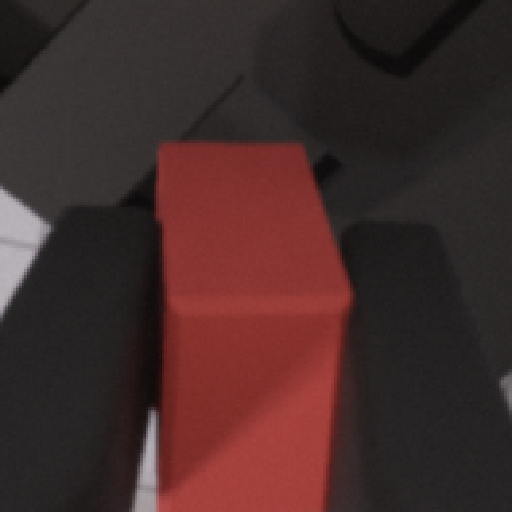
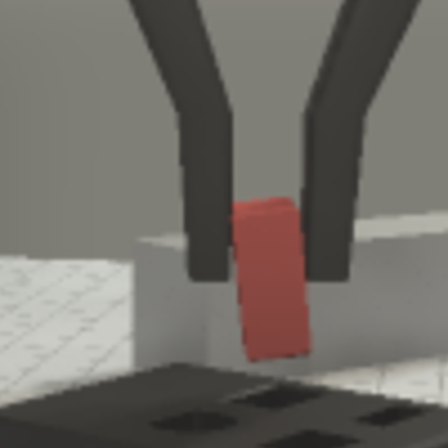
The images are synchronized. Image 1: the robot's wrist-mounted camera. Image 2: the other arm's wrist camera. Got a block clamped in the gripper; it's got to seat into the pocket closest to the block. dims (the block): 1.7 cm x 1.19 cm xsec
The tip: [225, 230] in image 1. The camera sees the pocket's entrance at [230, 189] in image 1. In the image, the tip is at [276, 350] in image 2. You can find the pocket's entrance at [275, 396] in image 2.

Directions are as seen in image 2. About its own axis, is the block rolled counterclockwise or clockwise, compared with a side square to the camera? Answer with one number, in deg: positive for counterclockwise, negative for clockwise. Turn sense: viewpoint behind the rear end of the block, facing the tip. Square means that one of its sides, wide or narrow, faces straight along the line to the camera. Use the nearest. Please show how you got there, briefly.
Across its tip, its midline runs from [249, 354] to [304, 347]
Square to the camera, that would run from [249, 353] to [304, 347]
So it's rolled about 2° counterclockwise
Answer: 2

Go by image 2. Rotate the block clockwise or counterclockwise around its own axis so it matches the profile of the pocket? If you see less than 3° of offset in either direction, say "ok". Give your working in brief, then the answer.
Across its tip, its midline runs from [249, 354] to [304, 347]
Matched to the pocket, that would run from [254, 350] to [299, 351]
So it's rolled about 39° counterclockwise
Answer: Clockwise

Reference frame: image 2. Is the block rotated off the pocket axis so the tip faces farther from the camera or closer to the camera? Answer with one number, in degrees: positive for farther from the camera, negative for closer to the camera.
1

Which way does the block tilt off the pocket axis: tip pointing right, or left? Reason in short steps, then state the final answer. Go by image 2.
Tip at [276, 350]
20 mm back along its center line: [266, 242]
If it were straight, that would be at [279, 241]
The difference has a component of 13.4 px left
At about 5.53 px/mm, that's 13.4 / 5.53 = 2.4 mm
Its rear end leans asin(2.4 / 20) = 7° that way, so its tip points right
Answer: Right

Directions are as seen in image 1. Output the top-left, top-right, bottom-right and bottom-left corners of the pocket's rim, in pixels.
[243, 81], [343, 166], [217, 291], [116, 212]

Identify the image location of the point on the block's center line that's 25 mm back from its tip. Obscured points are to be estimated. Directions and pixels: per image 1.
[251, 400]

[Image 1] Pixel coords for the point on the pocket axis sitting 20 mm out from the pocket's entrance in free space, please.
[217, 297]

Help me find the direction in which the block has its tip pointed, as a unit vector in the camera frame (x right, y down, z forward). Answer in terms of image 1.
[-0.19, -0.29, 0.94]

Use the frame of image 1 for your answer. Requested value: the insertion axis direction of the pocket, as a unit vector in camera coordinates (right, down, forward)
[-0.07, -0.29, 0.95]

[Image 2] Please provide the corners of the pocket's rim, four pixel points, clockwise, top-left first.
[220, 399], [275, 383], [330, 392], [276, 409]

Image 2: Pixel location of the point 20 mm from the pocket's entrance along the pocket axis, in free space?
[278, 288]

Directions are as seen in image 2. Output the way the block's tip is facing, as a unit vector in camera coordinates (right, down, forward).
[0.12, 0.94, 0.31]

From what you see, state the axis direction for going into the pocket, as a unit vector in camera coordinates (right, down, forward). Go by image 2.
[0.00, 0.95, 0.31]

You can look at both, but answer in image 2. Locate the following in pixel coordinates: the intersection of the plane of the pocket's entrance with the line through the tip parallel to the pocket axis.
[275, 396]

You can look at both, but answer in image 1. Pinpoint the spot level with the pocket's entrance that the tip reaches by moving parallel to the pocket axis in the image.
[230, 189]
